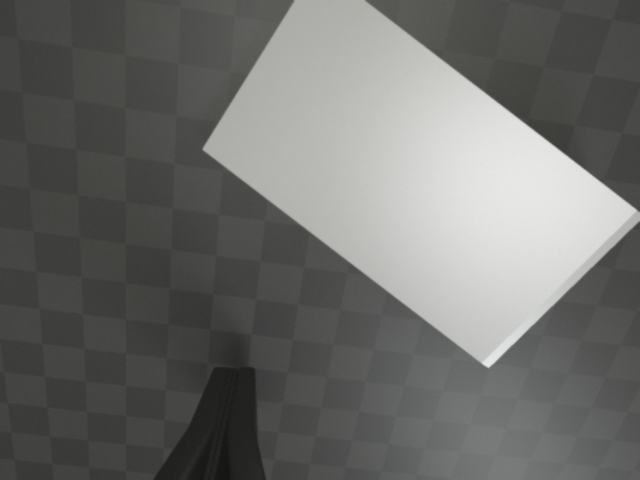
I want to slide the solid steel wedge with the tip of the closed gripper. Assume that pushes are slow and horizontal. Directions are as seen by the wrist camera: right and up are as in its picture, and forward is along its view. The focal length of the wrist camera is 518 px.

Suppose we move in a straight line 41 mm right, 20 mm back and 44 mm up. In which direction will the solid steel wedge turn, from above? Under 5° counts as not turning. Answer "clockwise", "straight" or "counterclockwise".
straight
